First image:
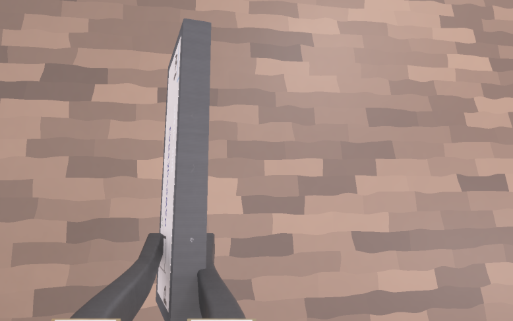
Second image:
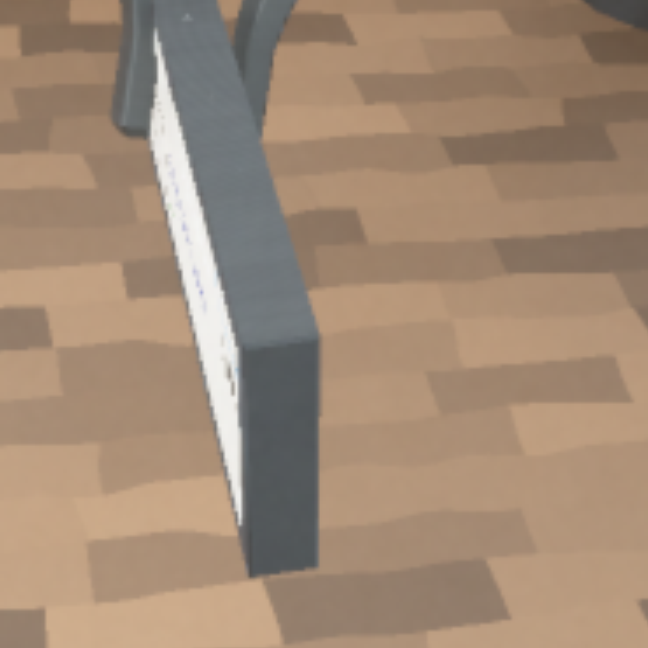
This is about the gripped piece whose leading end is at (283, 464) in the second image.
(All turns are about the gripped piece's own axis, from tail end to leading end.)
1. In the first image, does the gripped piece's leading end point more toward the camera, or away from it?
Away

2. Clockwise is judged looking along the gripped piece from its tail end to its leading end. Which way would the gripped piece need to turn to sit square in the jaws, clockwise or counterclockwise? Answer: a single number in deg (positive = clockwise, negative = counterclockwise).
-17

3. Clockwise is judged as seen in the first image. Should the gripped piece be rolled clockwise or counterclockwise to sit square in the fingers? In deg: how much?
Counterclockwise, 17°

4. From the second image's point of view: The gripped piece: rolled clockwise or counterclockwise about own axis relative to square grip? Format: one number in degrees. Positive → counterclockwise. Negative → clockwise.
+17
